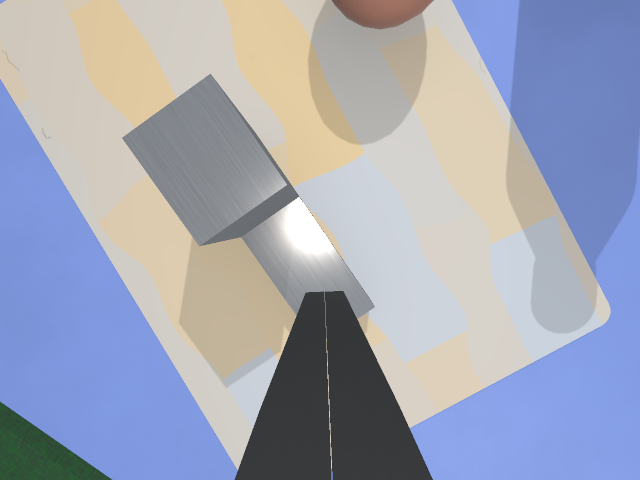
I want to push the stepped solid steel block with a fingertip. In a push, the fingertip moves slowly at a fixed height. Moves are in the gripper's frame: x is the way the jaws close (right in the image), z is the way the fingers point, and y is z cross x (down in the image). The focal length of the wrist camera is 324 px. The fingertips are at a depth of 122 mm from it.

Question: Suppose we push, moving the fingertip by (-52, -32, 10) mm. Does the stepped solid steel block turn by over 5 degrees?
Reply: Yes.

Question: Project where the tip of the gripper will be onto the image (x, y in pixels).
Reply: (182, 215)

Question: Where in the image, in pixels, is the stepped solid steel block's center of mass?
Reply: (256, 203)

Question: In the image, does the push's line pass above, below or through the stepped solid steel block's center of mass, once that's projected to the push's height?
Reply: Below it

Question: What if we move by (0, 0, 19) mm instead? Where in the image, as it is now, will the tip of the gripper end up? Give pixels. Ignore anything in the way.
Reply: (323, 275)

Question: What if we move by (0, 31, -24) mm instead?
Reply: (329, 415)

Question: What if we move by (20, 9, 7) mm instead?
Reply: (373, 305)

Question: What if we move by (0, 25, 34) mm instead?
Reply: (325, 306)
